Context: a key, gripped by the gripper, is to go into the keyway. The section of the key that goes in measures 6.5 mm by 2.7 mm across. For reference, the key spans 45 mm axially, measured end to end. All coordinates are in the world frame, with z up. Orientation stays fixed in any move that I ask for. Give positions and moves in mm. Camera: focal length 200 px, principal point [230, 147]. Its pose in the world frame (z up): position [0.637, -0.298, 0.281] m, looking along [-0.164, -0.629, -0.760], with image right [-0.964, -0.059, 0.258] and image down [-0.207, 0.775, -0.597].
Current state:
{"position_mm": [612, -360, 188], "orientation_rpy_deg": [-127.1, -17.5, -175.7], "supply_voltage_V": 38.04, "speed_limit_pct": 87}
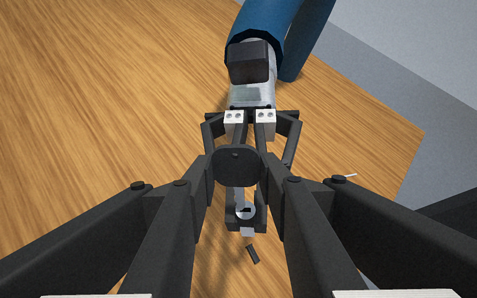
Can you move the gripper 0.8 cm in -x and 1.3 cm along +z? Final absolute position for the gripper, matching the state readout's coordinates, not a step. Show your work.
Now at [612, -360, 188]
Move by [-8, 0, 13]
x: 612 - 8 = 604
y: -360 + 0 = -360
z: 188 + 13 = 201
So: [604, -360, 201]
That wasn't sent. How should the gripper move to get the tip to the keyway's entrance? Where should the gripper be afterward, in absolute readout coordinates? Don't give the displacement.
[608, -360, 188]
